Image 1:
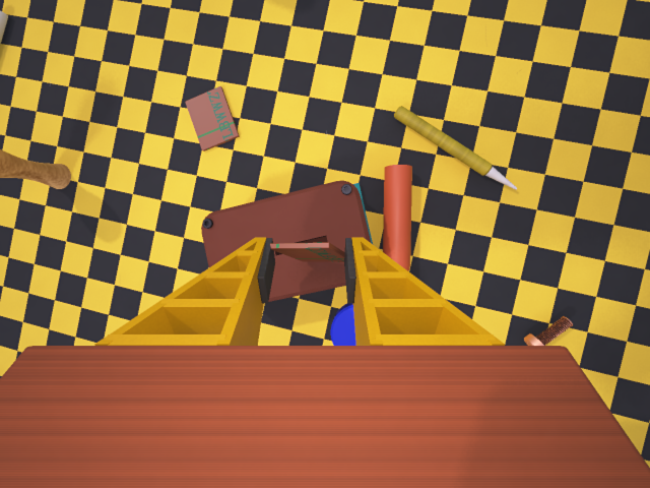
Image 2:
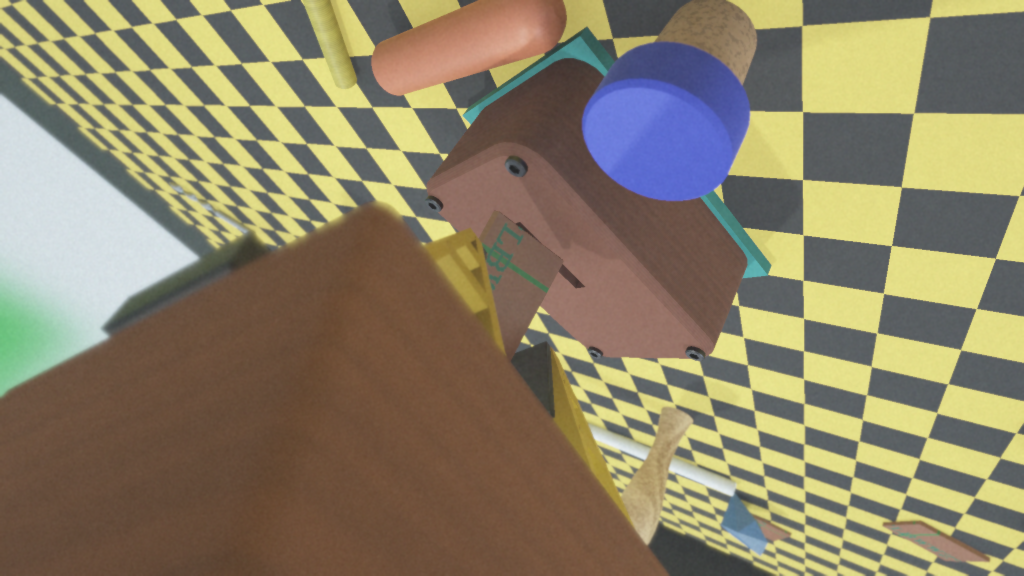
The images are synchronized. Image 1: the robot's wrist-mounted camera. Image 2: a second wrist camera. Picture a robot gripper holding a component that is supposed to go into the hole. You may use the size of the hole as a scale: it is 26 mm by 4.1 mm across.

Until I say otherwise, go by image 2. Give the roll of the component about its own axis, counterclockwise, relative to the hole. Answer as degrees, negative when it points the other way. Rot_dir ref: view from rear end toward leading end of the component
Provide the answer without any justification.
-13
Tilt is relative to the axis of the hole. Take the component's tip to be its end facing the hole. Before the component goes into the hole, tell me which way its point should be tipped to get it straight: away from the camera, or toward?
Away
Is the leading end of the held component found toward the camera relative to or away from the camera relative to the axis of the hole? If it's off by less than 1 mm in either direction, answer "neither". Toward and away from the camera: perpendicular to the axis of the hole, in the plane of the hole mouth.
Toward
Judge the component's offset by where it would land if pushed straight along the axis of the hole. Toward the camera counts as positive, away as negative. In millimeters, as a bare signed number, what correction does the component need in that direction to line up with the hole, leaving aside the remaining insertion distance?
-13
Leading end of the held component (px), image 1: (327, 259)
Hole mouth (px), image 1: (300, 245)
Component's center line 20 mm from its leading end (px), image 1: (310, 251)
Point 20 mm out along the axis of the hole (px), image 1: (291, 246)
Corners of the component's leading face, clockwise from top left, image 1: (303, 257), (352, 257), (352, 262), (303, 261)
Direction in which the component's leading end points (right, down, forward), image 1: [0.35, 0.22, 0.91]
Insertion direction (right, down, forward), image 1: [0.12, 0.00, 0.99]
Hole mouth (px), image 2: (549, 256)
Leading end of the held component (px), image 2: (531, 236)
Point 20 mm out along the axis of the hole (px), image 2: (512, 318)
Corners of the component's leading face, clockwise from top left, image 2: (494, 209), (499, 211), (564, 260), (558, 258)
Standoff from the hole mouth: 5 mm
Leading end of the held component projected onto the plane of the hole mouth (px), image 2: (541, 220)
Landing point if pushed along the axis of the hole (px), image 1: (328, 259)
